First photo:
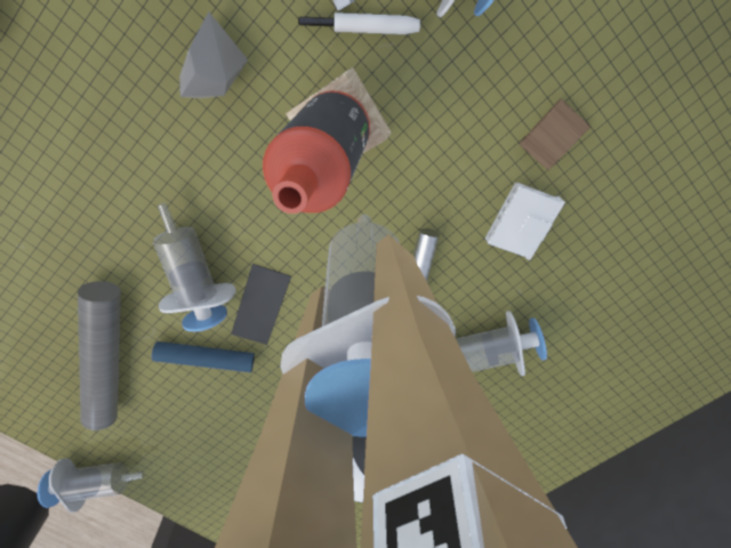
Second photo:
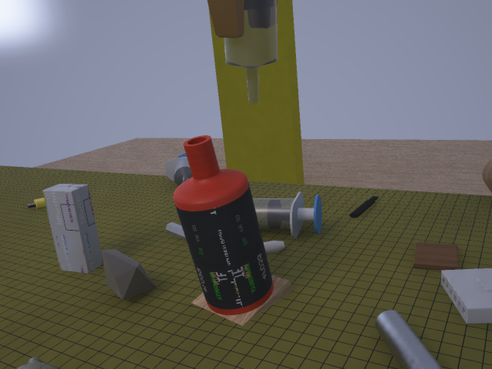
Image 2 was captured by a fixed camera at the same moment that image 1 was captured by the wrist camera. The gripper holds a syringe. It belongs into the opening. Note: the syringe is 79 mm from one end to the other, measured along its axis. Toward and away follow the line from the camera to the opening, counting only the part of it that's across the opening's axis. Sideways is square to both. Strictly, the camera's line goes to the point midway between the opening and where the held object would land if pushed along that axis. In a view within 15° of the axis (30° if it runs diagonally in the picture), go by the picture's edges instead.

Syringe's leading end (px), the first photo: (364,220)
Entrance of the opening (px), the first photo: (289,197)
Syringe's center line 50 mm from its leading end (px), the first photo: (365,317)
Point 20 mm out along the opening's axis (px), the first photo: (274,221)
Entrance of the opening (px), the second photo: (197,140)
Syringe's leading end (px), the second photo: (253,102)
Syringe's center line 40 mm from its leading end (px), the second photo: (249,13)
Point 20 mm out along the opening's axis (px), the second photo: (185,100)
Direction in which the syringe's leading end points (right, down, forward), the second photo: [0.05, 0.89, 0.45]
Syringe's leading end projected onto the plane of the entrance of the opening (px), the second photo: (258,123)
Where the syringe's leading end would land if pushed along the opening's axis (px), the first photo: (368,207)
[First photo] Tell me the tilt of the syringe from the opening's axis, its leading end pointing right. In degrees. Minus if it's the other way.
-10
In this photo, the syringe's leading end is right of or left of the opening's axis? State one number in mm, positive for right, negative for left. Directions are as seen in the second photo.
30.9
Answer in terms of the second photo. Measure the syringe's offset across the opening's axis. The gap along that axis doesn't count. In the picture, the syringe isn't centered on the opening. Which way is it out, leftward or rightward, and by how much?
Rightward, 30.9 mm
